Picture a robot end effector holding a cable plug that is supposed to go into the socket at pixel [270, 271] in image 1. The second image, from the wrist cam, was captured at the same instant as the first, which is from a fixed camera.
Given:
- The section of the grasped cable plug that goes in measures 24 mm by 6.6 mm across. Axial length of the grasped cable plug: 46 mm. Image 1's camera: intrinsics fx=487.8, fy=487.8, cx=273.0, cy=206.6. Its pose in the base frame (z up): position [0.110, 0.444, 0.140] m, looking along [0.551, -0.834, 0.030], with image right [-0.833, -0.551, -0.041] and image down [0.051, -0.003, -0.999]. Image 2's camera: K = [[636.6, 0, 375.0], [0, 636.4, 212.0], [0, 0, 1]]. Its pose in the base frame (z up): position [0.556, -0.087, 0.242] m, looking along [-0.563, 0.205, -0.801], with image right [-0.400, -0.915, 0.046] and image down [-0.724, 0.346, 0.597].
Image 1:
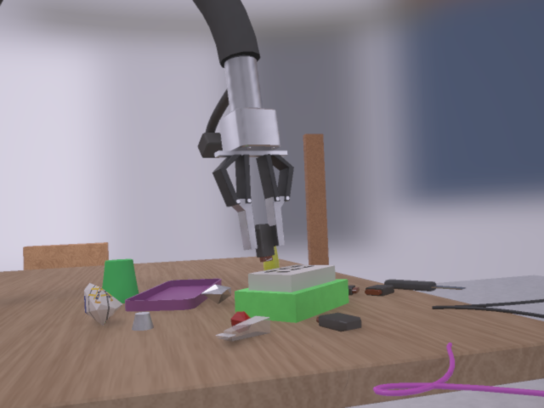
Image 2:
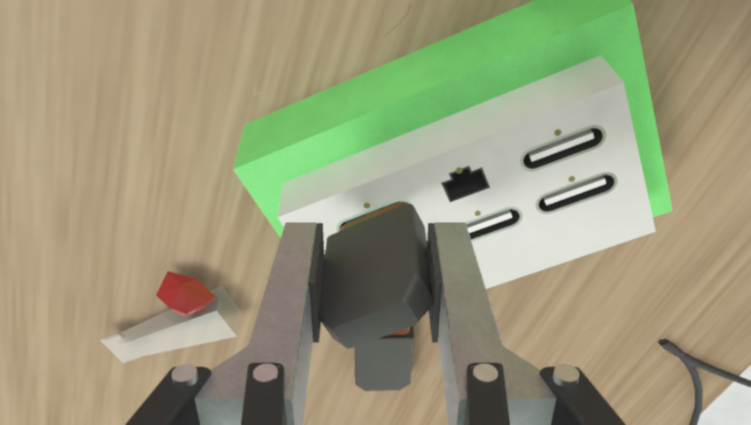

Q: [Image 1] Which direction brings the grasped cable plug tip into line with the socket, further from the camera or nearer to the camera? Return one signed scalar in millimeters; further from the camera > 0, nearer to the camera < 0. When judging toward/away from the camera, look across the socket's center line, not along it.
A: -6.7
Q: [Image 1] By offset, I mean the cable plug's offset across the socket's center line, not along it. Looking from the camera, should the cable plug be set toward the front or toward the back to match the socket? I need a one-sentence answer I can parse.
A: It should be set toward the front.
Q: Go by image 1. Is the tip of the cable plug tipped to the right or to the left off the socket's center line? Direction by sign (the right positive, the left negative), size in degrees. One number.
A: 5
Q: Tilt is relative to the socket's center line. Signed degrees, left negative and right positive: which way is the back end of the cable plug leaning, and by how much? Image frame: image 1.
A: -5°
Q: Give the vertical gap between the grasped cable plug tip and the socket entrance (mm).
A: 11.8 mm
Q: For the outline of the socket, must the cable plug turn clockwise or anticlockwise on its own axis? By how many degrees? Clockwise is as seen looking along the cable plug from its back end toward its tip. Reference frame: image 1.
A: Clockwise, 2°
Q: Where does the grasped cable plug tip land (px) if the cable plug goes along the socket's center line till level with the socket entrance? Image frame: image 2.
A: [373, 198]
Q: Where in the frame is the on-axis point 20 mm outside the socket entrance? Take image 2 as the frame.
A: [377, 260]
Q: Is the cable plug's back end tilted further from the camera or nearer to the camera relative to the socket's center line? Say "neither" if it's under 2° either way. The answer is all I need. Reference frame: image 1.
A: Further
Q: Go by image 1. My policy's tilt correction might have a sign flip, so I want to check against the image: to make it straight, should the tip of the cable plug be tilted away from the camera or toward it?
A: The tip should be tilted away from the camera.
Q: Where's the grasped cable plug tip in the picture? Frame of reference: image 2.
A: [375, 221]
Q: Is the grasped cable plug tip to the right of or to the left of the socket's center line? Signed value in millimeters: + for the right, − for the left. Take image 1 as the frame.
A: -4.6
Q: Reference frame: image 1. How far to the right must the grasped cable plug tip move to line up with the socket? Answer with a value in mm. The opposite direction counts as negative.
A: 4.6
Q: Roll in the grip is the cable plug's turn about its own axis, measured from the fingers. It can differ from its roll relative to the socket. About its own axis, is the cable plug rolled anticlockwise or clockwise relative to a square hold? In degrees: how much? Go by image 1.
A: Anticlockwise, 26°
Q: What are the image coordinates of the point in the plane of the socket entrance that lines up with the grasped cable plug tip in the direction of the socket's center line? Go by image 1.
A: [267, 271]
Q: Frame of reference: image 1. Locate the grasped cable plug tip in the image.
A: [266, 261]
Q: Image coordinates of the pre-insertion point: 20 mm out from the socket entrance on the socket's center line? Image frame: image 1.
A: [270, 254]
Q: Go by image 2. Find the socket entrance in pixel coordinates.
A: [374, 219]
